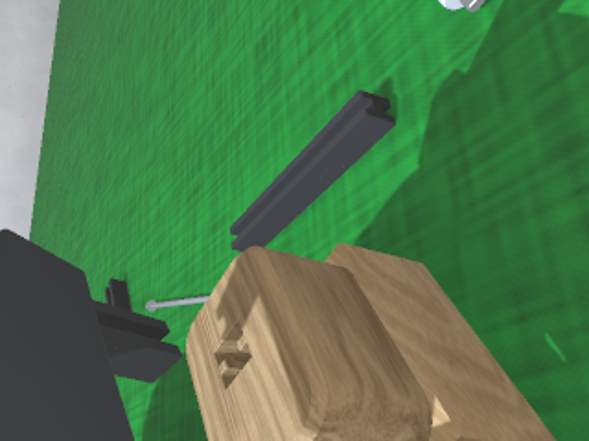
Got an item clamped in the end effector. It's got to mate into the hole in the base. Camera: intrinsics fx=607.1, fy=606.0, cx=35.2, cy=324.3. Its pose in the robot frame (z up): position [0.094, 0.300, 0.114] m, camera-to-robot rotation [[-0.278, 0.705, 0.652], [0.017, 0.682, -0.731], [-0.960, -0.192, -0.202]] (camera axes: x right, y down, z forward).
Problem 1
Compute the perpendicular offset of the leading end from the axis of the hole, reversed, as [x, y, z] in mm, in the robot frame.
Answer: [-3.3, -0.1, 0.0]
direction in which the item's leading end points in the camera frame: [0.79, 0.20, 0.57]
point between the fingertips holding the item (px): (11, 290)
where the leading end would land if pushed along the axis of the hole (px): (223, 365)

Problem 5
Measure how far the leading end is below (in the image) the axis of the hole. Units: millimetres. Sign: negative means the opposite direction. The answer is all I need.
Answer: +2.6

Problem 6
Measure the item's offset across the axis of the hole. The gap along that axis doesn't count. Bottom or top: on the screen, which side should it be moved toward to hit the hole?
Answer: top

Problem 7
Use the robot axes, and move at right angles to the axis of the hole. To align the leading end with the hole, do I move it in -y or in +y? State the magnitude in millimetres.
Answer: 0.1 mm -y
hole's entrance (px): (231, 354)

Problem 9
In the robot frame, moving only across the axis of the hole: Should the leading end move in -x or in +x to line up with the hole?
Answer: -x
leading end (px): (159, 352)
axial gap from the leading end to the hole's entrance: 15.2 mm

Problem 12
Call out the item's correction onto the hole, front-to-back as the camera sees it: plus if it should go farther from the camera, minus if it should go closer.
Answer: -2.1 mm

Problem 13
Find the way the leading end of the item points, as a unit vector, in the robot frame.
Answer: [0.29, -0.27, -0.92]
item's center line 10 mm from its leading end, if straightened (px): (116, 343)

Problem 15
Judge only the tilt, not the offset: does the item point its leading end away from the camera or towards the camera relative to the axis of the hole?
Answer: away

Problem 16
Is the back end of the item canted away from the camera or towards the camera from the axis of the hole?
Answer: towards

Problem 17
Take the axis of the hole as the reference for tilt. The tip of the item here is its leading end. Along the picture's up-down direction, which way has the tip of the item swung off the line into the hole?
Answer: Downward
